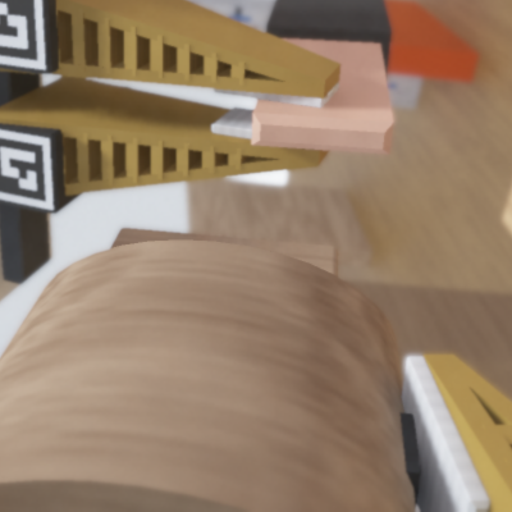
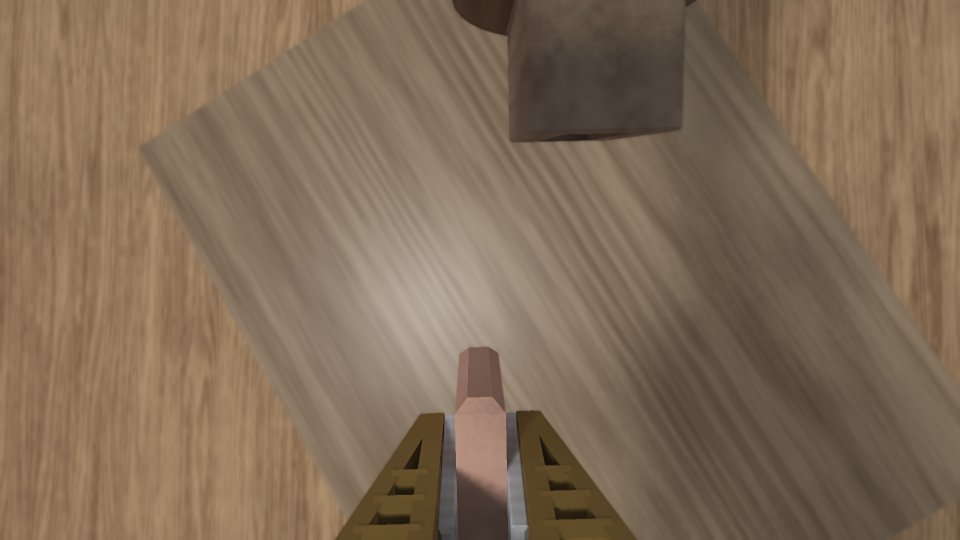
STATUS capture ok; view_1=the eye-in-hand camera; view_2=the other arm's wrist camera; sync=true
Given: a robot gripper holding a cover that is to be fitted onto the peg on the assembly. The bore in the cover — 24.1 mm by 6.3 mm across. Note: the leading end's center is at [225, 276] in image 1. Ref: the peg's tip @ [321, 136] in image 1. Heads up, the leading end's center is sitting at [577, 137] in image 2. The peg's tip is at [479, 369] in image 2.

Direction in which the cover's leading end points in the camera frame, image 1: [0.17, -0.36, 0.92]
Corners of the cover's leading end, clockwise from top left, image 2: [508, 142], [528, 133], [685, 130], [609, 140]
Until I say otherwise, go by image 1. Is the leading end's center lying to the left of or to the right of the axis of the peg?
Left
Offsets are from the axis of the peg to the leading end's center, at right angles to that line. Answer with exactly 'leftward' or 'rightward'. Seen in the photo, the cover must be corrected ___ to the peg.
rightward
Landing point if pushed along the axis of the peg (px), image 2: [577, 400]
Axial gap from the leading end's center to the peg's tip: 0.0300 m
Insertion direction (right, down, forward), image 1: [0.17, -0.36, 0.92]
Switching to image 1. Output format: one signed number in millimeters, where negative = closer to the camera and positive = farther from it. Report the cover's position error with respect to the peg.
12.5
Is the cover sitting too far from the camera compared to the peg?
Yes
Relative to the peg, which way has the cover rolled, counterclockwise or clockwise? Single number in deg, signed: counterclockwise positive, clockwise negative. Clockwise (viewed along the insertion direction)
0
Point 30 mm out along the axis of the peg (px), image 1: [316, 213]
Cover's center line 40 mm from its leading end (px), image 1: [174, 478]
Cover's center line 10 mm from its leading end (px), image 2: [577, 42]
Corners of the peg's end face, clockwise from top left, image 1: [260, 124], [384, 132], [382, 149], [259, 140]
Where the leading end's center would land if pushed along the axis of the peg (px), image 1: [247, 191]
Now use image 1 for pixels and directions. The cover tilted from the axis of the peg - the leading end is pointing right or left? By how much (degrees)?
0°
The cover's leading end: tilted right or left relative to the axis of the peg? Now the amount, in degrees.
0°
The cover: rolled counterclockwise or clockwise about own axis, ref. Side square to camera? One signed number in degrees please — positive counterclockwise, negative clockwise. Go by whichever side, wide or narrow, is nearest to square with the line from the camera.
+11
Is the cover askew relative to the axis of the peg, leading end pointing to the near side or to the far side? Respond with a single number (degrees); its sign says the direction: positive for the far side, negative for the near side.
0
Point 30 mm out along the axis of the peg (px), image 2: [473, 142]
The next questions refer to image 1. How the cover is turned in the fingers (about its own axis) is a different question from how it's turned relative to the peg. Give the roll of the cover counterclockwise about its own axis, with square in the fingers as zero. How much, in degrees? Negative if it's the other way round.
0
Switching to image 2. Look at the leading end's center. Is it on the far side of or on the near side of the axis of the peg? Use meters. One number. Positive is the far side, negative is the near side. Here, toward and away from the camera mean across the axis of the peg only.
-0.0113
